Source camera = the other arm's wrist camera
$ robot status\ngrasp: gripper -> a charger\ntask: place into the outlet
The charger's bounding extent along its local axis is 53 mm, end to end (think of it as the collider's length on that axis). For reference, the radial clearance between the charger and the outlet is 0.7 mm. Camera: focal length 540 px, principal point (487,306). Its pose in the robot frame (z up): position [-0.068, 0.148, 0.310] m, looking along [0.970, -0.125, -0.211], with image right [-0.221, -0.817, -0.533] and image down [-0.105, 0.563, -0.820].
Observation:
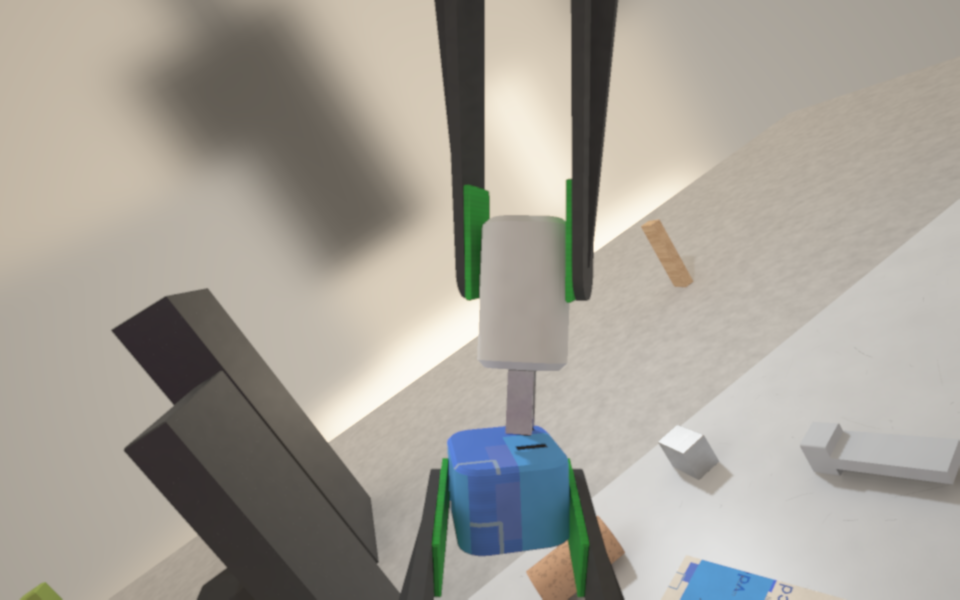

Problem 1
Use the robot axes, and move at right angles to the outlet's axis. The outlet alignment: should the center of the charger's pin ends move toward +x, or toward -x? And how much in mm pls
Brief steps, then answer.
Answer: Move to the right ≈ 1.2 mm, along [-0.27, -0.83, -0.49]
Move further from the camera ≈ 0.2 mm, along [0.96, -0.23, -0.15]
x: 1.2 × -0.27 + 0.2 × 0.96 = -0.1 mm
=> -x, 0.1 mm
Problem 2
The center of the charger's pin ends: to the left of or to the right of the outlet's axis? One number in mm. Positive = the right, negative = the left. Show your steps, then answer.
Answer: Tip at (520,430), outlet at (525,438)
Gap along the axis ≈ 2.0 mm
Pushed straight in, it lands at (520,438)
Its miss has a component of 4.7 px to the left
Scale that way ≈ 3.92 px/mm
Offset = 4.7 / 3.92 = 1.2 mm
=> -1.2
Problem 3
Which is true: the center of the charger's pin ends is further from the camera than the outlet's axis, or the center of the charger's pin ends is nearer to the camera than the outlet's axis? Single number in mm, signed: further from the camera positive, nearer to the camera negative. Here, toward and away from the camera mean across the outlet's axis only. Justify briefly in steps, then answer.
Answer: Tip at (520,430), outlet at (525,438)
Gap along the axis ≈ 2.0 mm
Pushed straight in, it lands at (520,438)
Its miss has a component of 0.3 px nearer to the camera
Scale that way ≈ 1.37 px/mm
Offset = 0.3 / 1.37 = 0.2 mm
=> -0.2
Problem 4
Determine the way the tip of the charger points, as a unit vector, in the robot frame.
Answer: [-0.15, 0.60, -0.78]
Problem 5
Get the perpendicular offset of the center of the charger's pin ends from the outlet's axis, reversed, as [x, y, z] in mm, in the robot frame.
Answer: [-0.1, -1.0, -0.6]
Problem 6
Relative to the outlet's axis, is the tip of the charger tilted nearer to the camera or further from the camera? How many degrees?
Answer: Nearer, 10°
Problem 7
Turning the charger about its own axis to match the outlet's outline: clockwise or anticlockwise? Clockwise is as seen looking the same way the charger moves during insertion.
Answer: Anticlockwise
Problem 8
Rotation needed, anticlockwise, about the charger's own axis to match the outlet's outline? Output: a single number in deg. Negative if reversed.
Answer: 17
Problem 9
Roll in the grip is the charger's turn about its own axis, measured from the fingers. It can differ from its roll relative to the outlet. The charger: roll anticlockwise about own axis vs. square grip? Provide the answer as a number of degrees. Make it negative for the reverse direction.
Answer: 12
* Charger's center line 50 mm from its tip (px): (527,236)
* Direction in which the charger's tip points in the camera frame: [-0.04, 1.00, -0.06]
